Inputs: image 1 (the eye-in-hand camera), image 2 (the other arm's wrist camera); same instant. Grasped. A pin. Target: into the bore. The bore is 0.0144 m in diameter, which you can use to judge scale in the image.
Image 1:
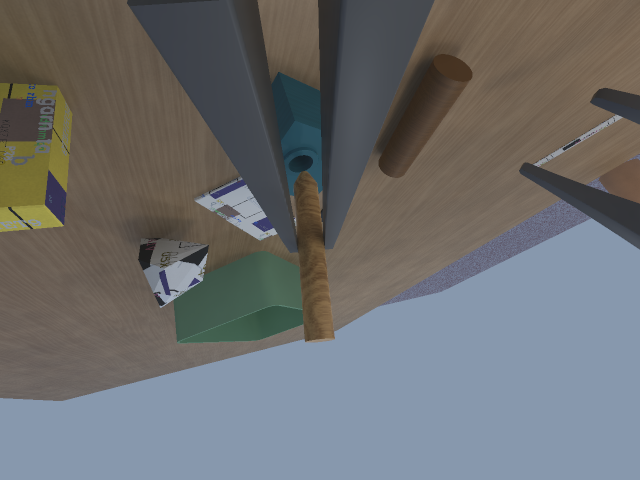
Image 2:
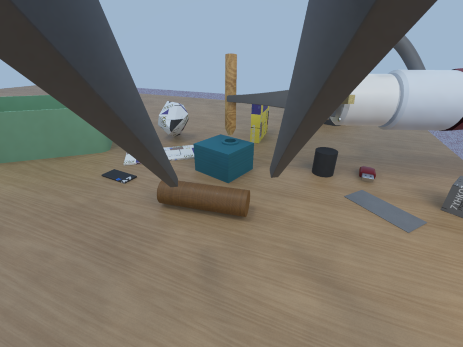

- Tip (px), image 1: (304, 173)
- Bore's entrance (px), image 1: (300, 164)
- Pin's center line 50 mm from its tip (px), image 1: (312, 257)
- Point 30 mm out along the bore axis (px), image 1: (315, 208)
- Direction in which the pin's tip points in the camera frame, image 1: [-0.10, -0.91, 0.40]
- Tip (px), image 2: (230, 135)
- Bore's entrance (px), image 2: (230, 140)
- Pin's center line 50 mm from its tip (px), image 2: (230, 91)
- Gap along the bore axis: 7.0 mm
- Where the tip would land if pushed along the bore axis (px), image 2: (230, 140)
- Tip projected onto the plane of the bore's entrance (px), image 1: (301, 164)
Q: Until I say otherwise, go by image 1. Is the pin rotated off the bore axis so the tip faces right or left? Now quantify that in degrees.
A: Right, 10°
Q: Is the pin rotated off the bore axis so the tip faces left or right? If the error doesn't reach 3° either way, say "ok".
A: Right
